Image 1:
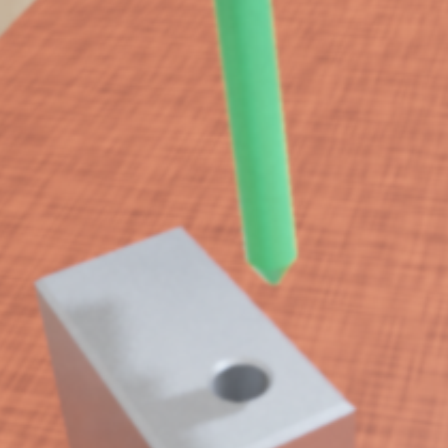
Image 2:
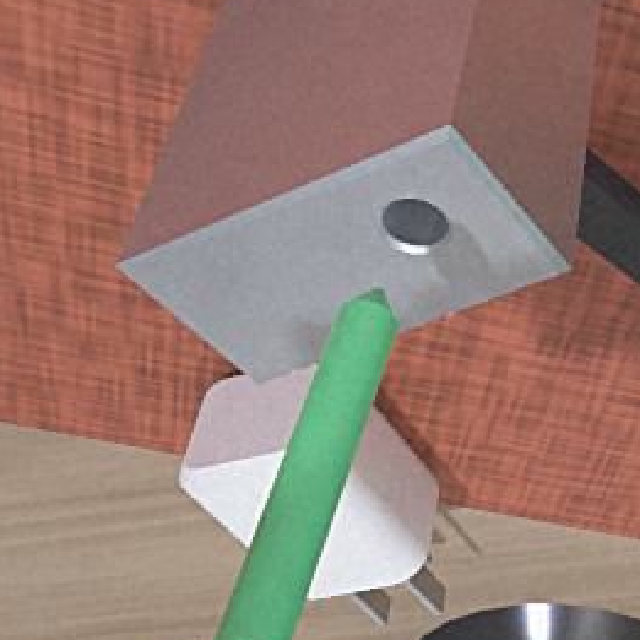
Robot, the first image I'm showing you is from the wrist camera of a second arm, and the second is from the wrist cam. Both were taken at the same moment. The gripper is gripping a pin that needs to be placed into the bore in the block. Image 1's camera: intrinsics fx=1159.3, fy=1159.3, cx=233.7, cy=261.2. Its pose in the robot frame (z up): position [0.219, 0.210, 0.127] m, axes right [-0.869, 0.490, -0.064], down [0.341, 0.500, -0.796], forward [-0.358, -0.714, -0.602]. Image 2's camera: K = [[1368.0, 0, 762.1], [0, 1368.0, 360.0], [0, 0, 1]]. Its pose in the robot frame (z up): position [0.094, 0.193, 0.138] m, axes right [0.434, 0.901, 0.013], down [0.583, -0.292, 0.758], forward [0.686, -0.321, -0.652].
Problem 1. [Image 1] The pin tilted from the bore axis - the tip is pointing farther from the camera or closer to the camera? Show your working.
If it were straight, the pin would be seen about 52° from end-on
It's seen about 58° from end-on
Its tail end leans 58 - 52 = 6° farther from the camera, so its tip points closer to the camera
Final answer: Closer
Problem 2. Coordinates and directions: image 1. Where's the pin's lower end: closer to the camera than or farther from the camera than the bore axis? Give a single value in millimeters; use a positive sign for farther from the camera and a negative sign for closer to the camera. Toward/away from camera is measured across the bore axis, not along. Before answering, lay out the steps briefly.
Image 1: tip at (274, 282), bore at (240, 379)
Image 2: tip at (378, 292), bore at (414, 226)
Let g be the gap along the axis, d the offset away from image 1's camera, and s the offset to the right in image 1
s ≈ 4.9 mm
In image 1 it looks 11.0 mm out along the axis: 0.73 g + 0.68 d - 0.02 s = 11.0
In image 2 it looks -2.0 mm across the axis (right is positive): -0.95 d - 0.3 s = -2.0
Solving: g = 14.7 mm, d = 0.6 mm
Final answer: 0.6
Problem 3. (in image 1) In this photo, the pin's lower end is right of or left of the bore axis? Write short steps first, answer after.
Tip at (274, 282), bore at (240, 379)
Gap along the axis ≈ 14.6 mm
Pushed straight in, it lands at (279, 373)
Its miss has a component of 39.1 px right
Scale that way ≈ 8.0 px/mm
Offset = 39.1 / 8.0 = 4.9 mm
Final answer: Right
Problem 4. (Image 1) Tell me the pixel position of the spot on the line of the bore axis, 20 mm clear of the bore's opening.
(229, 250)
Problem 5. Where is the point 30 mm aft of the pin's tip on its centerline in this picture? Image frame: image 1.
(246, 39)
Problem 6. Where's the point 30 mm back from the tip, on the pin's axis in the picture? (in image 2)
(284, 552)
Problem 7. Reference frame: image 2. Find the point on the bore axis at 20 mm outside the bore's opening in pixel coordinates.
(383, 365)
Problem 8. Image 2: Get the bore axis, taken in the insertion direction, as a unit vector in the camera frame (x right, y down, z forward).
[-0.01, -0.76, 0.65]
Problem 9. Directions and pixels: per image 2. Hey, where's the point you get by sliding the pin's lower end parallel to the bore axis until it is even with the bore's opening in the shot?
(401, 193)
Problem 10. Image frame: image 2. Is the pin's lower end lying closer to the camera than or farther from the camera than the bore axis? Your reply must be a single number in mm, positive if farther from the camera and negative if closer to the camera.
-4.5
